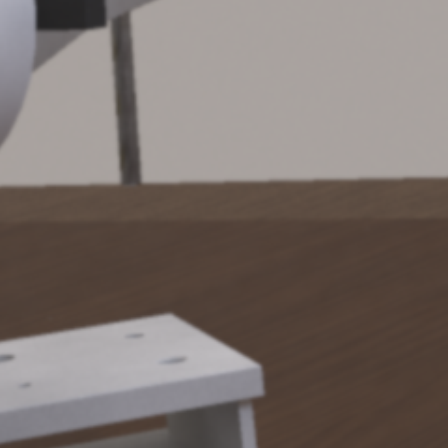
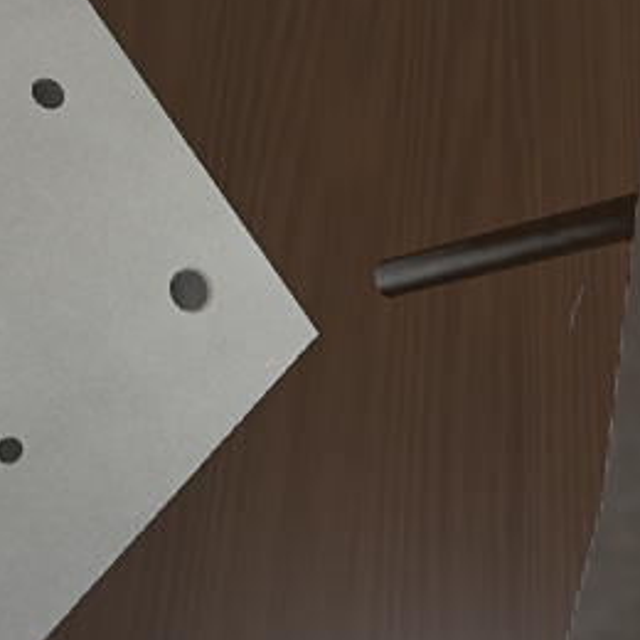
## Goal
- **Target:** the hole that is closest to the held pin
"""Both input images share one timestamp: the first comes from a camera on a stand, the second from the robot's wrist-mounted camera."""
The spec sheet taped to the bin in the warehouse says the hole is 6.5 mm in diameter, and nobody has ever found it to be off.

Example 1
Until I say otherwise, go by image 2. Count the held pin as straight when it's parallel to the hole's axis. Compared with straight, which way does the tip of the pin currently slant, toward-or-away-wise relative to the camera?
Toward the camera

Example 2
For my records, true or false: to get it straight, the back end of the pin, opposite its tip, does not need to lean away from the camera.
True

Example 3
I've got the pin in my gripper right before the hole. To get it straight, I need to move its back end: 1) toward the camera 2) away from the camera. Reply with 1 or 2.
1

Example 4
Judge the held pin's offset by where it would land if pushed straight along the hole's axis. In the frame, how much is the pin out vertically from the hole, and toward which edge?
6.4 mm, toward the bottom edge

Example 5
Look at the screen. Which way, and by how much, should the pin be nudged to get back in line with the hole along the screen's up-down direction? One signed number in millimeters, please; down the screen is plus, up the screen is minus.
-6.4 mm

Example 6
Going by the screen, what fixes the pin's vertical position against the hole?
Bring it higher

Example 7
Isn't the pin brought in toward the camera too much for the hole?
Yes
